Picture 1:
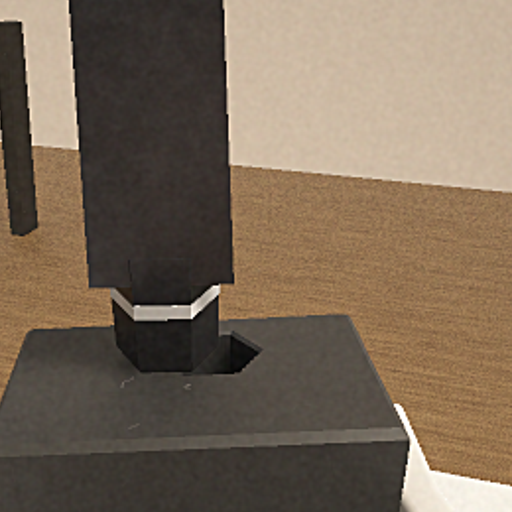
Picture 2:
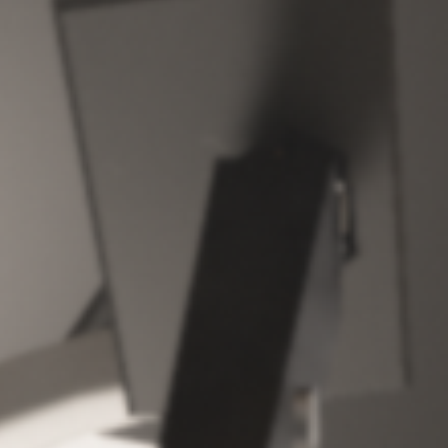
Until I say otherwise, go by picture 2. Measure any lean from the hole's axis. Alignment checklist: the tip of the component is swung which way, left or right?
right
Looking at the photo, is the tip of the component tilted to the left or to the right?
To the right.
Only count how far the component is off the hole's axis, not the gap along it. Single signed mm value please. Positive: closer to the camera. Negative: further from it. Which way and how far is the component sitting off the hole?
4.7
